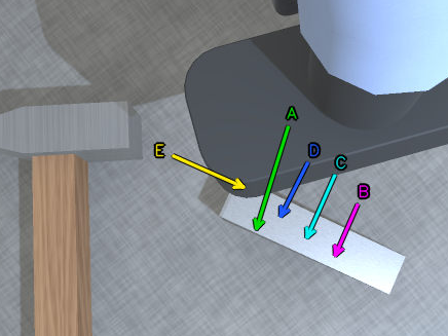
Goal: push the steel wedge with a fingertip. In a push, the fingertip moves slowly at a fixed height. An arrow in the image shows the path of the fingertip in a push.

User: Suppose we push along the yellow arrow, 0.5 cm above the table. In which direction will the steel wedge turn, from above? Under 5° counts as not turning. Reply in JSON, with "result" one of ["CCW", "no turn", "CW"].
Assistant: {"result": "no turn"}
